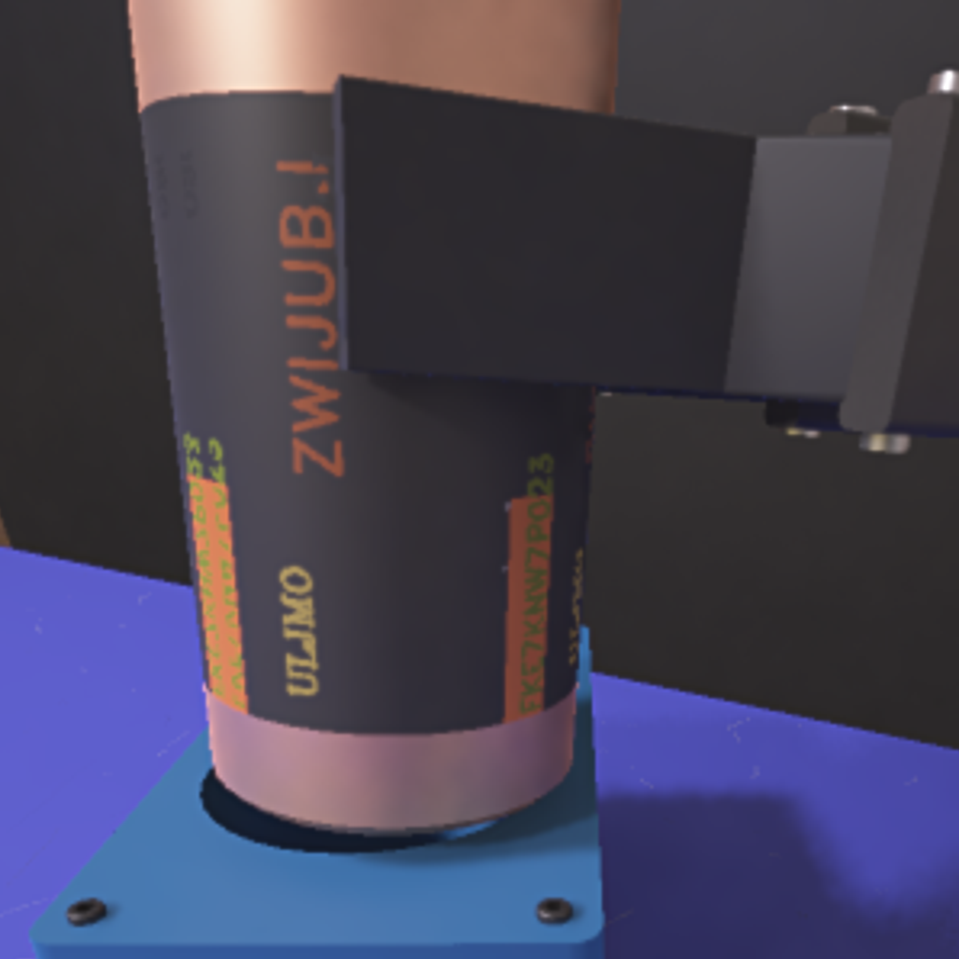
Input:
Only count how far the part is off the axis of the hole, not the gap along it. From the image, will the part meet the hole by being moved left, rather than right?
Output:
Yes
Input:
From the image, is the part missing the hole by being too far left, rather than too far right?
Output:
No
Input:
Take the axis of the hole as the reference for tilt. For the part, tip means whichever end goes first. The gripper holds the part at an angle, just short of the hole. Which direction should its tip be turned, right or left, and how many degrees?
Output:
Right, 4 degrees
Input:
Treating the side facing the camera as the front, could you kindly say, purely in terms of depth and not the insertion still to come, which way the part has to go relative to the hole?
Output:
Toward the back
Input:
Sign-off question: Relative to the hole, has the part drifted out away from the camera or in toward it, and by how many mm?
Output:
In toward the camera, 6 mm
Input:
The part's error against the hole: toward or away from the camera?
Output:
Toward
